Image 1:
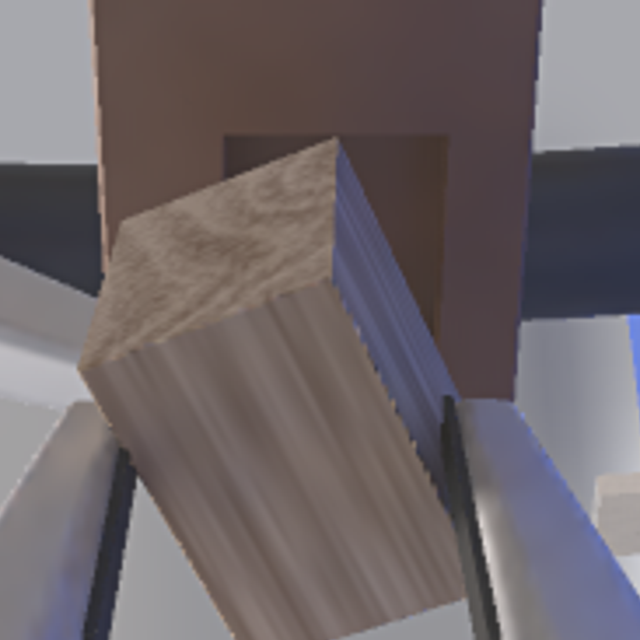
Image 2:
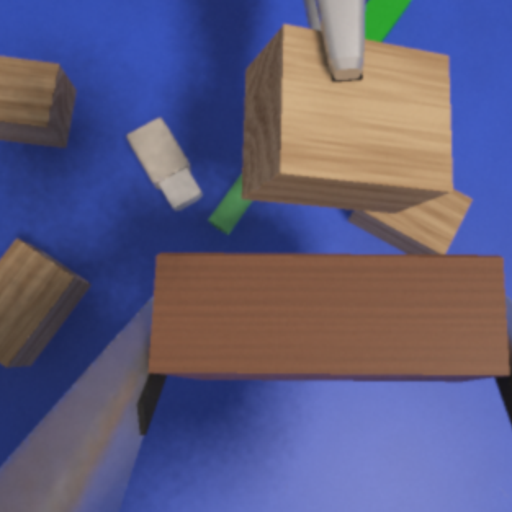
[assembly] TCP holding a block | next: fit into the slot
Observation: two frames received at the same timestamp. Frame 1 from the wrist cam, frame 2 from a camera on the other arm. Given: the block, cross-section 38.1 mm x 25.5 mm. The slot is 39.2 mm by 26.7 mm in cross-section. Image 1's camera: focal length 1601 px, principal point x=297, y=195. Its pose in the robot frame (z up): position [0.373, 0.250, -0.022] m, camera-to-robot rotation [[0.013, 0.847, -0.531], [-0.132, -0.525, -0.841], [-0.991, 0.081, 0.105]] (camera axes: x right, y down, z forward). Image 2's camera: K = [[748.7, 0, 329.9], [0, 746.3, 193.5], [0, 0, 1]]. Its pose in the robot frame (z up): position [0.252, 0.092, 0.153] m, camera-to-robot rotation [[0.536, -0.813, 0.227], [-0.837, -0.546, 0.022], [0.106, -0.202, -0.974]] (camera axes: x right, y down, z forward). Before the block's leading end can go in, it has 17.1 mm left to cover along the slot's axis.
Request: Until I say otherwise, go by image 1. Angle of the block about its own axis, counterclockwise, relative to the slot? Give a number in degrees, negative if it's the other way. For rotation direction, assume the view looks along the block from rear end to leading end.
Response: 24
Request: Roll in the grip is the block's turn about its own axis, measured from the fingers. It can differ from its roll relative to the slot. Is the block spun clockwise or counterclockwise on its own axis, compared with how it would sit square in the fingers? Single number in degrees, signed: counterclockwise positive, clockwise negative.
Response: 24
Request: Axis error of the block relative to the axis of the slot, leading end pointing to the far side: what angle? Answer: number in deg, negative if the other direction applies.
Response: 0
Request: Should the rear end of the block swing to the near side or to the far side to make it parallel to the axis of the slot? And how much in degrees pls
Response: 0°
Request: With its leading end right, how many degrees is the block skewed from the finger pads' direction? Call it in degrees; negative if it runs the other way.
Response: 2
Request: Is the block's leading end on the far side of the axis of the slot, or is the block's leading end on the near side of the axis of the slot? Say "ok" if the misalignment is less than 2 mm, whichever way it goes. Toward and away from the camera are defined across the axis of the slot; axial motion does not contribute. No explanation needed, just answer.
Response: Near side
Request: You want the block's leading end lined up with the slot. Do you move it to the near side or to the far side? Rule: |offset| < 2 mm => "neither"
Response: Far side
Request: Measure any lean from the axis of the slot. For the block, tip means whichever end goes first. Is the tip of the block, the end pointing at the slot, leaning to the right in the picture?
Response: Yes
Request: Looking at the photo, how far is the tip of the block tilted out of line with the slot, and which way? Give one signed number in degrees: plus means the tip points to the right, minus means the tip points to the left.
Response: 2°
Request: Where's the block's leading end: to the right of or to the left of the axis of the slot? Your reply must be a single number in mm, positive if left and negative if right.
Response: 4
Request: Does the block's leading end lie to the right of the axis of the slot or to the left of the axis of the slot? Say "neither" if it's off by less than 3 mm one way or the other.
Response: Left
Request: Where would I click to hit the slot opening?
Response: x=333, y=281
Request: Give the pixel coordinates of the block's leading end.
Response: x=300, y=320
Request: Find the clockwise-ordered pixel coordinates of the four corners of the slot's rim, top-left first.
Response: x=221, y=134, x=449, y=134, x=436, y=415, x=227, y=415
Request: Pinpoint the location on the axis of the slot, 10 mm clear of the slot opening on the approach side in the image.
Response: x=335, y=322
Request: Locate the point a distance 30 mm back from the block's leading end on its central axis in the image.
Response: x=288, y=481
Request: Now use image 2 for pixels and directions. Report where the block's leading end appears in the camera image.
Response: x=344, y=195
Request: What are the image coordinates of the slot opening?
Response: x=364, y=278
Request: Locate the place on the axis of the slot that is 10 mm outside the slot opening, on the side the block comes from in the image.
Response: x=364, y=232
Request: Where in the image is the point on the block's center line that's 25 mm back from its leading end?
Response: x=344, y=86
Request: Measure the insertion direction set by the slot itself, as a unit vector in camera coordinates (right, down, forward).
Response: [-0.01, 0.96, -0.27]
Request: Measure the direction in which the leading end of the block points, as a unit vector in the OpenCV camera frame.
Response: [-0.01, 0.97, -0.22]
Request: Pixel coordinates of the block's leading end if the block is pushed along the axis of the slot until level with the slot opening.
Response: x=344, y=274
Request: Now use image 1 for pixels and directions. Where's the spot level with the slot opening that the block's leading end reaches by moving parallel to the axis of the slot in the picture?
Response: x=299, y=249
